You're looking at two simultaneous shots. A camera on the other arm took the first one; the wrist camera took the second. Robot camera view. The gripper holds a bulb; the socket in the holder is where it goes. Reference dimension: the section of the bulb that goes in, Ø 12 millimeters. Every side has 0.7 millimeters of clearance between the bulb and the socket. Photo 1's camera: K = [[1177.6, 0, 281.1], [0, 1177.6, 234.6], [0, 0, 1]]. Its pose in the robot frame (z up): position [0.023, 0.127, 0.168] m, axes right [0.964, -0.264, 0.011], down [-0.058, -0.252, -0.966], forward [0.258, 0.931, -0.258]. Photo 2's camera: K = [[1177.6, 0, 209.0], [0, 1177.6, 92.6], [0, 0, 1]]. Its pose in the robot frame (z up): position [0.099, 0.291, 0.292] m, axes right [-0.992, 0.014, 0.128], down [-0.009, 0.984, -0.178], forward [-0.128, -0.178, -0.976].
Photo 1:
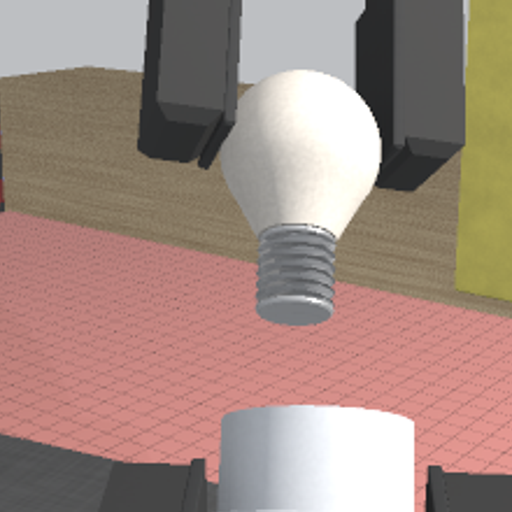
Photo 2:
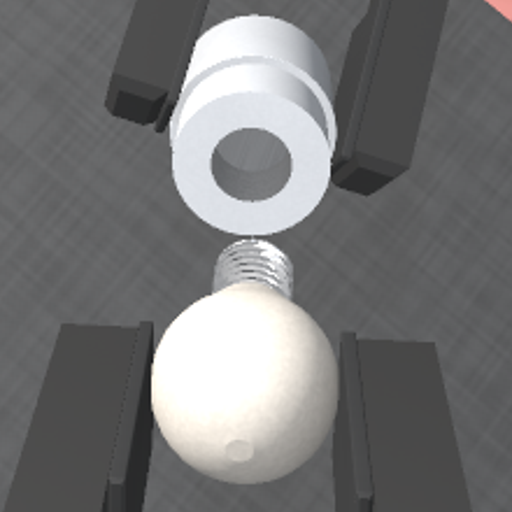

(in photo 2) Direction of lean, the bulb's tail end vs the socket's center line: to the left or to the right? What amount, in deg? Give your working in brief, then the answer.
Leading end at (254, 269)
30 mm back along its center line: (243, 400)
If it were straight, that would be at (249, 386)
The difference has a component of 5.8 px to the left
At about 7.69 px/mm, that's 5.8 / 7.69 = 0.8 mm
Its tail end leans asin(0.8 / 30) = 2° that way, so its leading end points to the right
=> left, 2 degrees

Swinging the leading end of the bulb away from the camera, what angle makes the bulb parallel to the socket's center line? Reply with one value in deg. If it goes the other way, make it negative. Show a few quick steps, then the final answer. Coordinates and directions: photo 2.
If it were straight, the bulb would be seen about 30° from end-on
It's seen about 34° from end-on
Its tail end leans 34 - 30 = 4° further from the camera, so its leading end points nearer to the camera
=> +4

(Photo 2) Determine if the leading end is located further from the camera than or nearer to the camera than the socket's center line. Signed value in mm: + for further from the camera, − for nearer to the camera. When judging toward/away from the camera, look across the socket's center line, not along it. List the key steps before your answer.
Photo 2: leading end at (254, 269), socket at (251, 165)
Photo 1: leading end at (294, 313), socket at (317, 422)
Let g be the gap along the axis, d the offset away from photo 2's camera, and s the offset to the right in photo 2
s ≈ 1.1 mm
In photo 2 it looks 16.0 mm out along the axis: 0.42 g + 0.91 d - 0.01 s = 16.0
In photo 1 it looks 15.7 mm out along the axis: 0.99 g - 0.16 d + 0.05 s = 15.7
Solving: g = 17.4 mm, d = 9.6 mm
=> +9.6
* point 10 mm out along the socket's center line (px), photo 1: (319, 350)
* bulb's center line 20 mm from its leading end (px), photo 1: (298, 191)
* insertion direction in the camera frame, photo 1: [-0.03, 0.95, -0.31]
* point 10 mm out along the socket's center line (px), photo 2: (250, 192)
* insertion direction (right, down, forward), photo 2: [0.05, -0.36, 0.93]
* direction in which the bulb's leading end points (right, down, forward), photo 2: [0.08, -0.43, 0.90]
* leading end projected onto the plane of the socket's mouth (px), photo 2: (255, 217)
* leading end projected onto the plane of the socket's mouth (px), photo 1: (290, 432)
